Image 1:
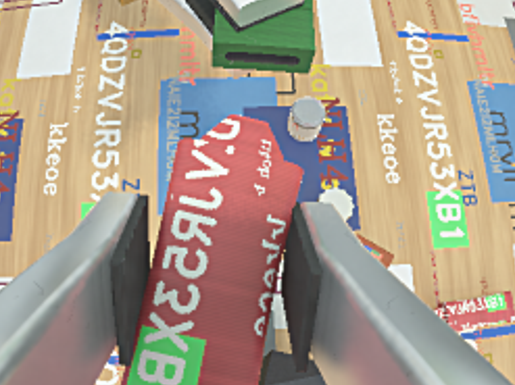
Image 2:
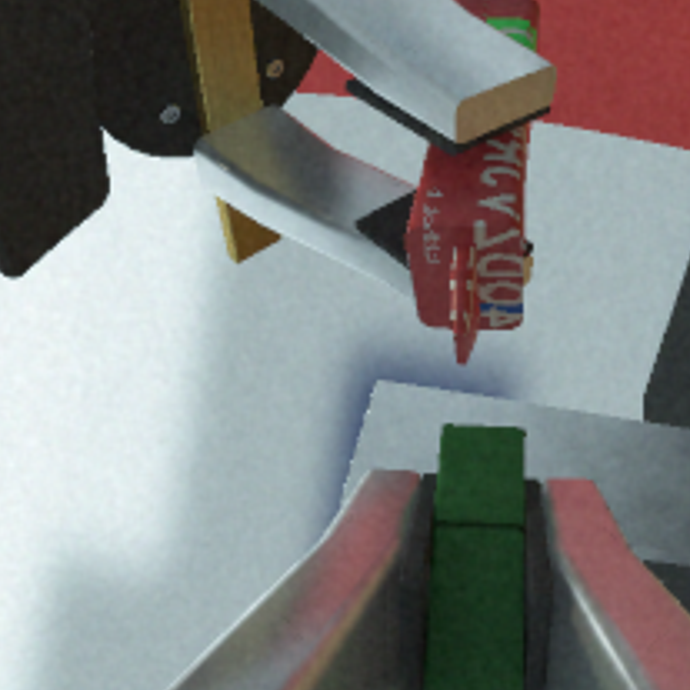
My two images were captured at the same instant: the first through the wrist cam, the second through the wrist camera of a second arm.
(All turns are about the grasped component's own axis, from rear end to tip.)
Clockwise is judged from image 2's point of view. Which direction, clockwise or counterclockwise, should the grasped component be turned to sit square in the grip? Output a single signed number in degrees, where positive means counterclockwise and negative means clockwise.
-4
